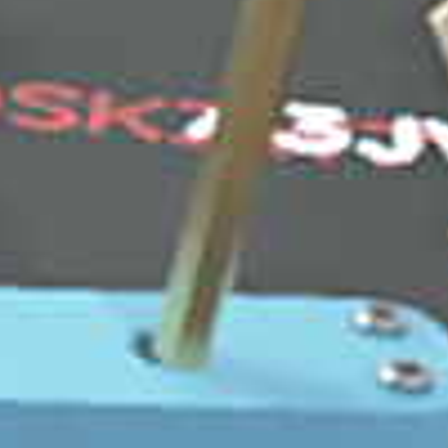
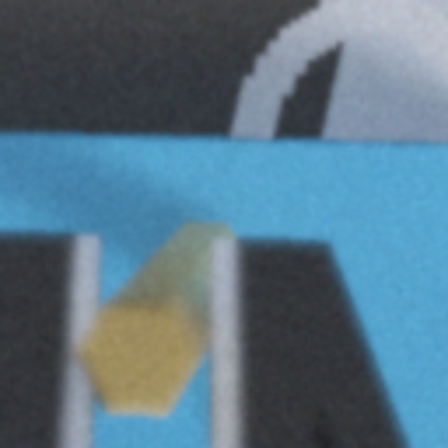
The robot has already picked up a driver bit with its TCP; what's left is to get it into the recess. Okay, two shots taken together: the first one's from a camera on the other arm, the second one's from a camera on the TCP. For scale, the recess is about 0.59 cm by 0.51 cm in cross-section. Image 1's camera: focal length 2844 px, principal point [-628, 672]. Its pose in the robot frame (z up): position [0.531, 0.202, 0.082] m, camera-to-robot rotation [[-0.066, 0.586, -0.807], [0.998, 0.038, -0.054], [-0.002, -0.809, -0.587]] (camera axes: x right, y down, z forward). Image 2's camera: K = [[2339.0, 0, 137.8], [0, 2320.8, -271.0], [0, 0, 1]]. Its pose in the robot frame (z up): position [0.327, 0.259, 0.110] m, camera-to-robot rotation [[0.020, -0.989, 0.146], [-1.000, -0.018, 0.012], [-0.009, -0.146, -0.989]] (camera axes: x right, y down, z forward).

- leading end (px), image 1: [180, 359]
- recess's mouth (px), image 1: [166, 347]
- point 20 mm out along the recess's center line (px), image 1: [205, 132]
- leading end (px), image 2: [206, 257]
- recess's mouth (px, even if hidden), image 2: [217, 299]
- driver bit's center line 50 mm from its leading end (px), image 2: [142, 349]
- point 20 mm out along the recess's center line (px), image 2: [226, 335]
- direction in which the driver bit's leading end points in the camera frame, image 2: [0.08, 0.15, 0.99]
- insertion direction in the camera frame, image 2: [0.01, 0.15, 0.99]
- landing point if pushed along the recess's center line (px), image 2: [206, 257]
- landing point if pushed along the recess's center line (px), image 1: [179, 362]

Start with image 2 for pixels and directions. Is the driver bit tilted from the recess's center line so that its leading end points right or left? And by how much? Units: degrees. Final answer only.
right, 4°

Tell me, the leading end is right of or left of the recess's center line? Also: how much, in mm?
left, 0.7 mm

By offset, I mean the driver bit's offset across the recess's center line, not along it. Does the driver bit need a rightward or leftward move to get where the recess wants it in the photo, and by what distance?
Rightward, 0.7 mm

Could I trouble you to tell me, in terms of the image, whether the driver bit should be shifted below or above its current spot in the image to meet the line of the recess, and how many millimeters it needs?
Below, 2.6 mm

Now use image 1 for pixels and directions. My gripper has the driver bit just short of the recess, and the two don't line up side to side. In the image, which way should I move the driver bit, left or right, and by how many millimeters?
Left, 1.3 mm

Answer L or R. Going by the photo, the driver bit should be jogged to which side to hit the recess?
L
